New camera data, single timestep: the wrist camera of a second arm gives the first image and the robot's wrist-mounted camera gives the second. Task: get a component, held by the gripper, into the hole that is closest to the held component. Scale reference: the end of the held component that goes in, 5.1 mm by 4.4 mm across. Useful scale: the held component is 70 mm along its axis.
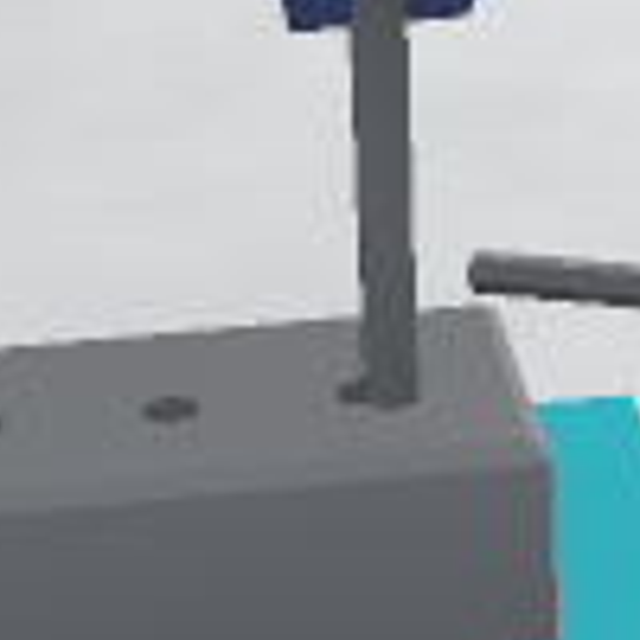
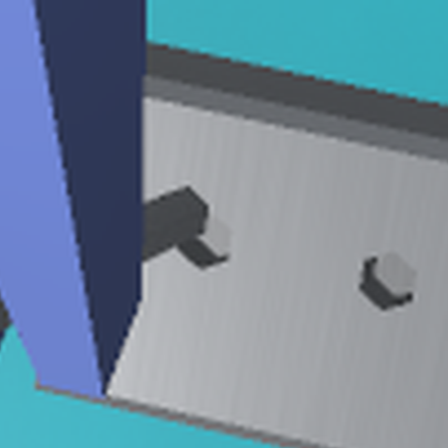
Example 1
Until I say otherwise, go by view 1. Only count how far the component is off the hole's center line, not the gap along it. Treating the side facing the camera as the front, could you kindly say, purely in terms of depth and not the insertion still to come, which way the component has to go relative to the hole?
Toward the back
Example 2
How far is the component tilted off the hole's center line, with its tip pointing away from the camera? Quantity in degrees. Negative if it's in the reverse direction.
3
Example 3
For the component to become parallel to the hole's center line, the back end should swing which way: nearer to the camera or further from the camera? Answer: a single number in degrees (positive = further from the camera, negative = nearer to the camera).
3
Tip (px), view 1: (391, 397)
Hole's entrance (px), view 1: (365, 392)
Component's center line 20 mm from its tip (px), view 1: (383, 183)
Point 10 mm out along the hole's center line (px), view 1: (358, 286)
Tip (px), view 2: (184, 213)
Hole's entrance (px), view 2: (204, 240)
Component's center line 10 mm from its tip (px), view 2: (150, 228)
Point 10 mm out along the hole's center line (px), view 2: (171, 262)
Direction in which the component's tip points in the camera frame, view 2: [0.18, -0.17, 0.97]
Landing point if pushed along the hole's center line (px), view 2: (185, 213)
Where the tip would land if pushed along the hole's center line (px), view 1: (391, 400)
